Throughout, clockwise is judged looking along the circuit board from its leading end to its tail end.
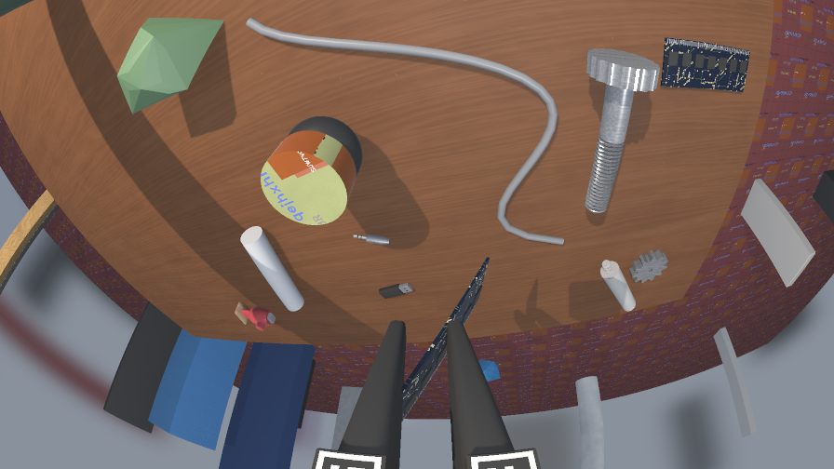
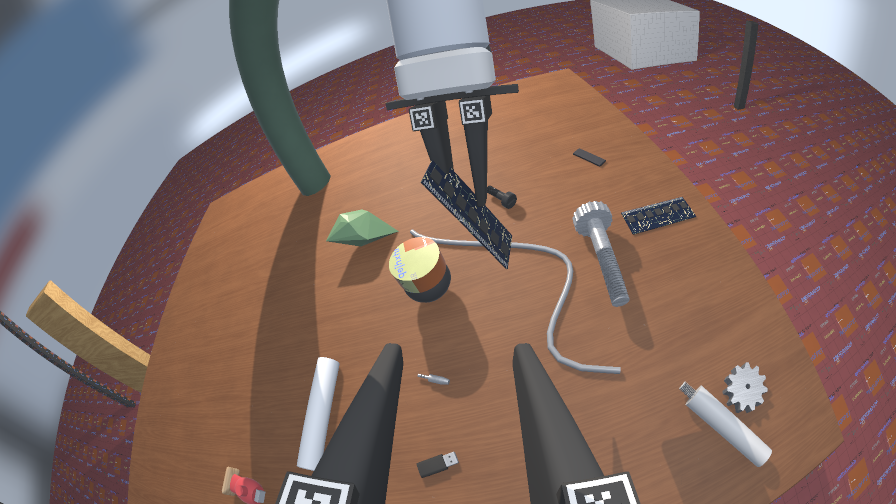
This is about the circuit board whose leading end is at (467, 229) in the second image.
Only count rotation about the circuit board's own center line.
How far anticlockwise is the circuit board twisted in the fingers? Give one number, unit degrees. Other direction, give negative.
30
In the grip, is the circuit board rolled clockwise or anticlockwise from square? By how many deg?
30° anticlockwise
